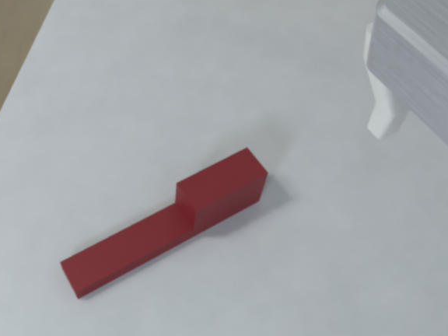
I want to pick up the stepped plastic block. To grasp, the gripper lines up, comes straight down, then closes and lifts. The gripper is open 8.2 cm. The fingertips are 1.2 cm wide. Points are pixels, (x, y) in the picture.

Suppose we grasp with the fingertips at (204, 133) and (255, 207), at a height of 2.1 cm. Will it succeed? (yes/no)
yes
